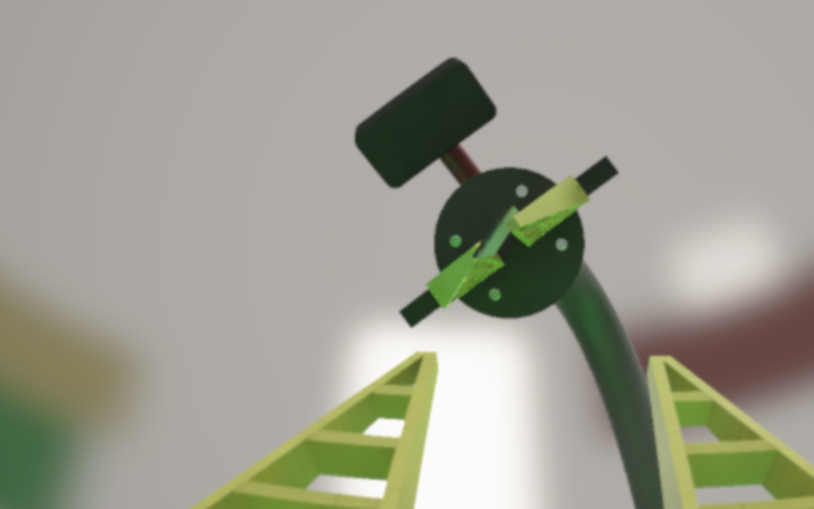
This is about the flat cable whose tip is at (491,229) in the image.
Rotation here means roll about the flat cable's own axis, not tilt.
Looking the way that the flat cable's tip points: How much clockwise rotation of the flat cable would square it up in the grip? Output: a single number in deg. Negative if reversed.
-19
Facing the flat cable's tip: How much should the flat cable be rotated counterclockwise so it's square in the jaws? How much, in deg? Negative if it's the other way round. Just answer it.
-19
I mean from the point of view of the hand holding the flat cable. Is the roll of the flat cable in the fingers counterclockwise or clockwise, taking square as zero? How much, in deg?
clockwise, 19°
